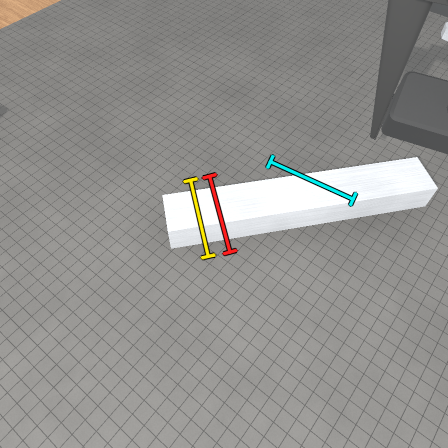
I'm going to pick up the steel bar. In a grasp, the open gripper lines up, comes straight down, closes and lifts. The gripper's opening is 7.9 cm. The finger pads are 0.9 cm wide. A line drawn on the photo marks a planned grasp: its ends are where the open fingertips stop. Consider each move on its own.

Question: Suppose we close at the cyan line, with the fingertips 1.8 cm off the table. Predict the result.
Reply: A finger hits the steel bar on the way in.

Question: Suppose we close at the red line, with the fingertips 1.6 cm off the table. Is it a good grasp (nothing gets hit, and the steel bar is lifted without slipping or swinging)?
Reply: No.
